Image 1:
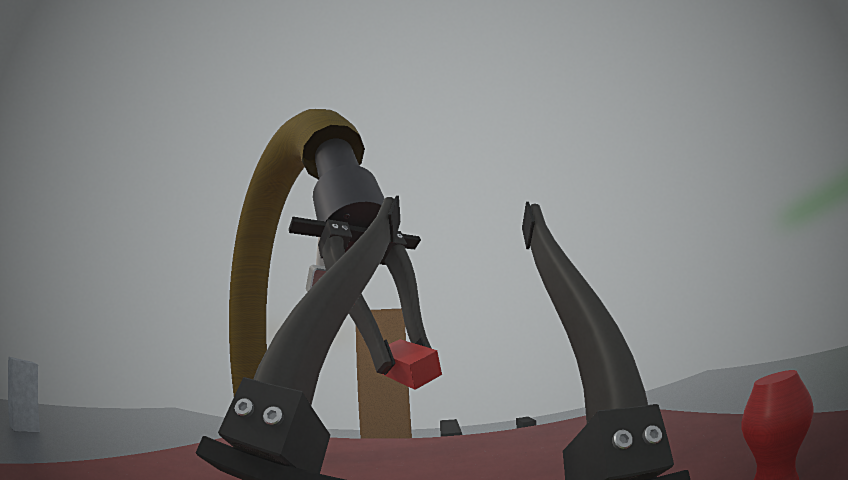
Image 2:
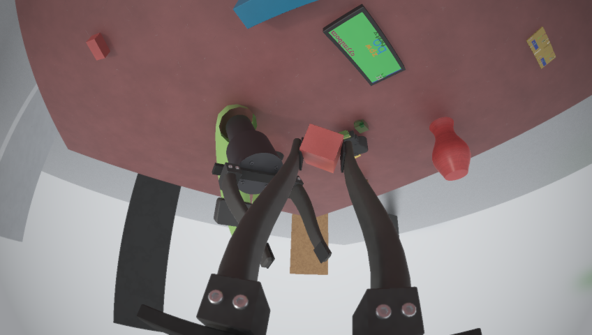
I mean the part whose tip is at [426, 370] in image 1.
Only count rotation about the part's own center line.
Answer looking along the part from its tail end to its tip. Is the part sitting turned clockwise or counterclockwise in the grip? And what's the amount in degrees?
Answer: Clockwise, 18°
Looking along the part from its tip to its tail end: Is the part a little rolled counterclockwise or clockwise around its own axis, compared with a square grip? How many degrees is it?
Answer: Counterclockwise, 18°
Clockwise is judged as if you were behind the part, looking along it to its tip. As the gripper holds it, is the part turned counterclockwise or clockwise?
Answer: Clockwise
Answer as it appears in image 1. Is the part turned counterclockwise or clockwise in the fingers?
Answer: Counterclockwise
